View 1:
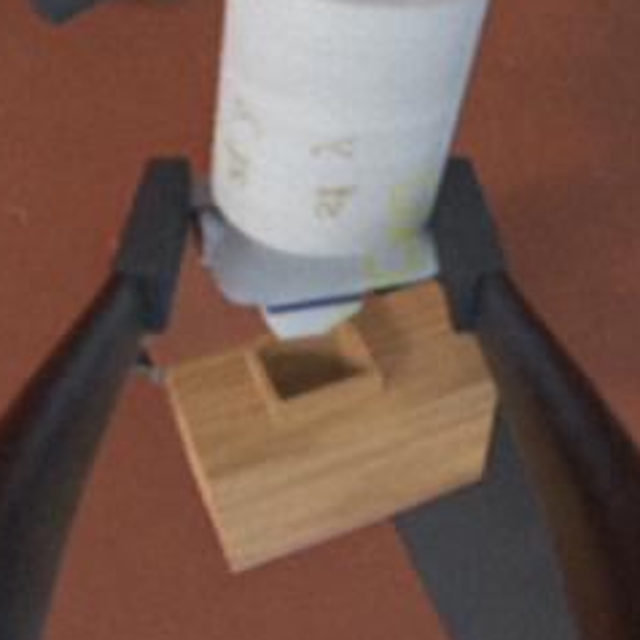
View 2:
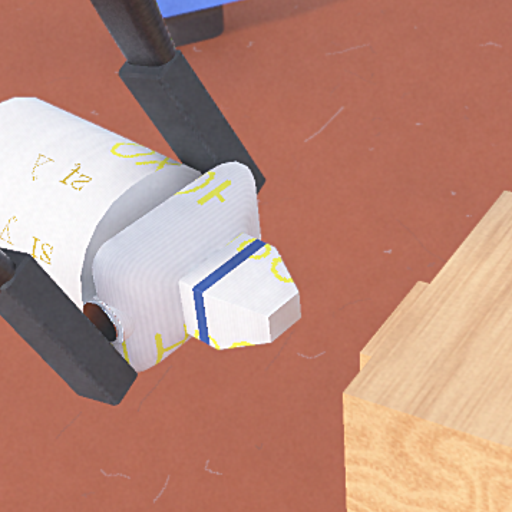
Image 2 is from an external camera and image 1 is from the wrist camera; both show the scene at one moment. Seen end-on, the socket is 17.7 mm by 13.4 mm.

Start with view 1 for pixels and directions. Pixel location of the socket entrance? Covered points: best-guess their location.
(312, 360)

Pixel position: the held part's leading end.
(297, 324)

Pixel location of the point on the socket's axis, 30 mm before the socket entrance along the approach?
(303, 244)

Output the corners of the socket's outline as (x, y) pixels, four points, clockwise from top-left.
(254, 349), (342, 319), (371, 370), (279, 403)

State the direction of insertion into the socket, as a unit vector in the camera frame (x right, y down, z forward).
[0.05, 0.73, 0.68]

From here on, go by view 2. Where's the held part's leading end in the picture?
(284, 317)

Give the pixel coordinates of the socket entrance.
(390, 356)

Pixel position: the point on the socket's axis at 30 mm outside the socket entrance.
(228, 305)

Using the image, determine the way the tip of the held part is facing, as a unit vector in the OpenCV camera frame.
[0.80, 0.38, -0.47]

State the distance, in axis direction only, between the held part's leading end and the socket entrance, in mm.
17 mm

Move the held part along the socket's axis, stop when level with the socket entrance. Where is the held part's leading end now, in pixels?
(380, 346)

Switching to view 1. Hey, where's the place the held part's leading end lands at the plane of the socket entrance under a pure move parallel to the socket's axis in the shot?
(303, 384)

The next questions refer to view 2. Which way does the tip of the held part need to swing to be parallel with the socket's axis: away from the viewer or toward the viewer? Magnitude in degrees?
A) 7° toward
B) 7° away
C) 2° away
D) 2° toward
B

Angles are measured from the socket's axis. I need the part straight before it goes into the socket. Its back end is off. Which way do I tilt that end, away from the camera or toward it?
Toward the camera.

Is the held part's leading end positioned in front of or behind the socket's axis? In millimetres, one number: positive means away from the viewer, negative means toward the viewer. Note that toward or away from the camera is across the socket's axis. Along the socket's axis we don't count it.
-6

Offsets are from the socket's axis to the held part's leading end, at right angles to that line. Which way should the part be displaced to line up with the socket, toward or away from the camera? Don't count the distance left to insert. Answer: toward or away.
away

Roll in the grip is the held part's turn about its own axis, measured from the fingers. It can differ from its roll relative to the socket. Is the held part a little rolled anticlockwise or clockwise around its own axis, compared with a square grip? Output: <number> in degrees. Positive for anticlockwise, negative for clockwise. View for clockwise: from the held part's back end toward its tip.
19

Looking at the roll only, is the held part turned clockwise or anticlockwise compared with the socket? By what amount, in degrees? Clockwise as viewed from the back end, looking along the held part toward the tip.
Clockwise, 3°

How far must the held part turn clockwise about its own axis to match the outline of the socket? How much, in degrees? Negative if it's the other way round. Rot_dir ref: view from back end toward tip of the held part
-3

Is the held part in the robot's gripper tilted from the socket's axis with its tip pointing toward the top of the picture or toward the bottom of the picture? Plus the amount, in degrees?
Down, 8°

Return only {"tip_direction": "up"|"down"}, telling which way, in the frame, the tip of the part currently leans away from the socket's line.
{"tip_direction": "down"}

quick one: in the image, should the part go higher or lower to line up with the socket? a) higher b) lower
b

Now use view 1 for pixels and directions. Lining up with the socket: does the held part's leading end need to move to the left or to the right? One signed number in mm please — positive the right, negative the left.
2

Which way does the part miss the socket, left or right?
left
